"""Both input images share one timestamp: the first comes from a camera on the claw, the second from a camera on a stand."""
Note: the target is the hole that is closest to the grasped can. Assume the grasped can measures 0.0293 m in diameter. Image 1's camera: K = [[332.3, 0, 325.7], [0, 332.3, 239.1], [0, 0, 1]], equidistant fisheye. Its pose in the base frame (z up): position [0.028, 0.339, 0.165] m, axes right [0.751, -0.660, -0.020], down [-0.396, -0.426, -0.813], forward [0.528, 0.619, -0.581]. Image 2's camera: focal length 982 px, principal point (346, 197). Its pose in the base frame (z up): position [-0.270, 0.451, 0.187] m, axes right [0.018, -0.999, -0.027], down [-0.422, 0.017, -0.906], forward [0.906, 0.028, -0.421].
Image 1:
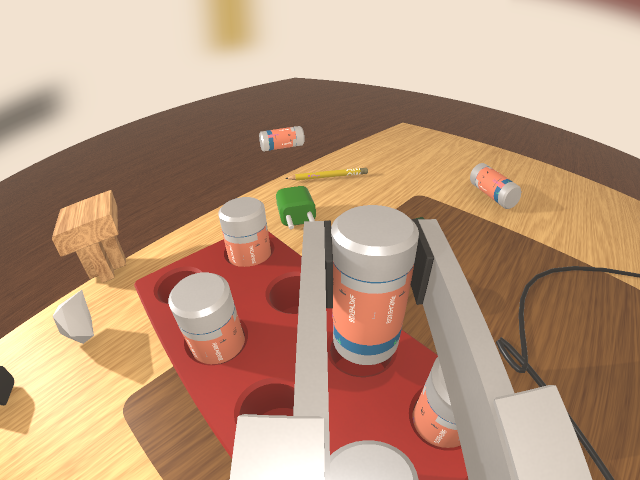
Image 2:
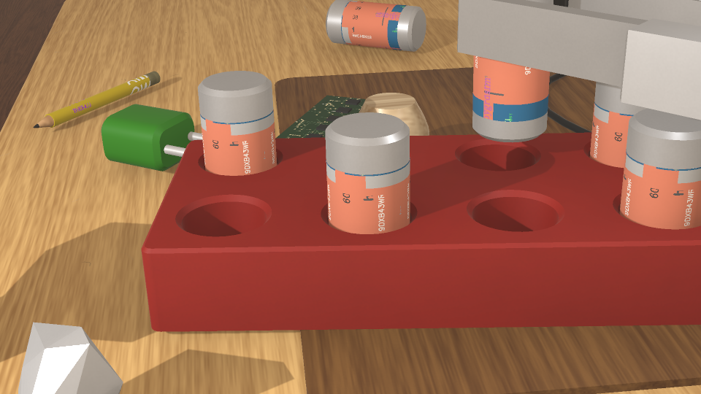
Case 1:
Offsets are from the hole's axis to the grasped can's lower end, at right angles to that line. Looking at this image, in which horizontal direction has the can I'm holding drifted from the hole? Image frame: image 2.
To the right.
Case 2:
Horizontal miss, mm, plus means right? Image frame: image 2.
4 mm
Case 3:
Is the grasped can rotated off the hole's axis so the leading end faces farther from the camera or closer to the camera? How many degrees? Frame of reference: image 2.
0°
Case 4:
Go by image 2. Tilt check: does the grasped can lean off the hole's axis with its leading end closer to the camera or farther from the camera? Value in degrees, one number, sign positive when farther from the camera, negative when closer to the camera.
0
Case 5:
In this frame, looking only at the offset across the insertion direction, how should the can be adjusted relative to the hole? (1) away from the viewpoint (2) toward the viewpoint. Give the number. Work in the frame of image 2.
1
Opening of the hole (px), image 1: (362, 346)
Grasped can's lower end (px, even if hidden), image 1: (365, 340)
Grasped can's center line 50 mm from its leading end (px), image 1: (373, 252)
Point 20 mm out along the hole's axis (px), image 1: (364, 320)
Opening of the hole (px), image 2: (497, 154)
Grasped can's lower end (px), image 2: (509, 130)
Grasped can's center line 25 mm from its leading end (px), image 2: (511, 70)
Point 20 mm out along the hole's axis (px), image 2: (499, 107)
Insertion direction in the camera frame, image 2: [0.03, 0.91, 0.42]
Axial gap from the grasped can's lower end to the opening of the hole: 11 mm
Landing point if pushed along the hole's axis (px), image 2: (507, 156)
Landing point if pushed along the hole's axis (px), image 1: (364, 354)
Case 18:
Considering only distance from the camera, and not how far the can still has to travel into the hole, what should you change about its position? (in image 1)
Move it farther from the camera
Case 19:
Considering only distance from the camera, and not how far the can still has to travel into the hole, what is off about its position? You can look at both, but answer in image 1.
It is too close to the camera
